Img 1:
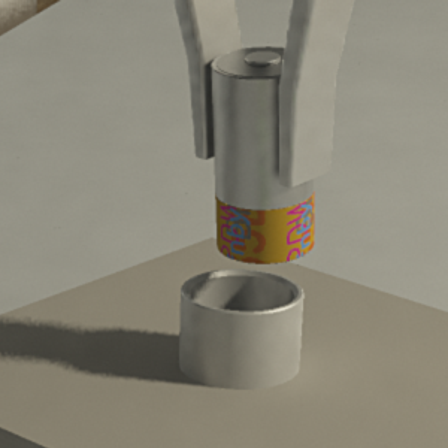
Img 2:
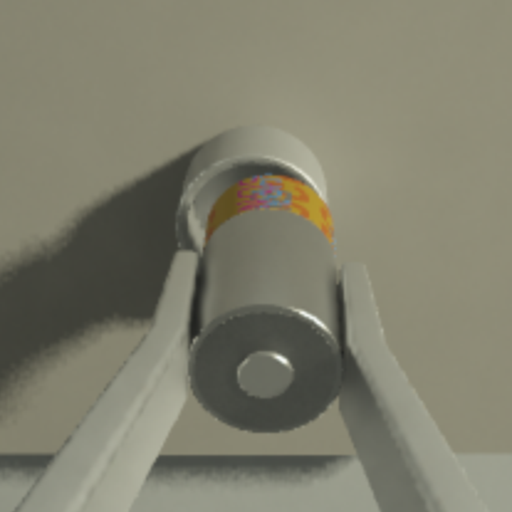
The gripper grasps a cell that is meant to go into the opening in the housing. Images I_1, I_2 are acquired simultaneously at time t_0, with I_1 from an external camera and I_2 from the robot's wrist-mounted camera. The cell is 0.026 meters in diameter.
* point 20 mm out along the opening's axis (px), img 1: x=245, y=219
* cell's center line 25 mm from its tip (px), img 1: x=264, y=156
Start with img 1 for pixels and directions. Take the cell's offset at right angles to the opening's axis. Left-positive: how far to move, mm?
6 mm
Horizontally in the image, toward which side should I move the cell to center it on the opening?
The left.
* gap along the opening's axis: 13 mm
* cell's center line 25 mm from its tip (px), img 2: x=268, y=294
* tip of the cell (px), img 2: x=269, y=232
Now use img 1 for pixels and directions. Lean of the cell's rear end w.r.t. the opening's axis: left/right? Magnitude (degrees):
left, 3°
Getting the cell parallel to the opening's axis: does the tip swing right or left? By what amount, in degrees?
left, 3°
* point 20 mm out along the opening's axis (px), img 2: x=250, y=266
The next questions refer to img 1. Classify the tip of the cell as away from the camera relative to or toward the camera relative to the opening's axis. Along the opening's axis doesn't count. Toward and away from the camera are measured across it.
away
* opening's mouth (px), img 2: x=252, y=228
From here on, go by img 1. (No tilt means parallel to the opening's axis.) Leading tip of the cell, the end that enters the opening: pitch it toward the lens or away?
Toward the lens
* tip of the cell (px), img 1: x=265, y=245
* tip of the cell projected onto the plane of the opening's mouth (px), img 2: x=270, y=209
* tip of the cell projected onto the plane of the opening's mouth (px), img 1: x=263, y=289
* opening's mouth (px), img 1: x=242, y=290
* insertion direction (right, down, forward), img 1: [-0.01, 0.88, 0.48]
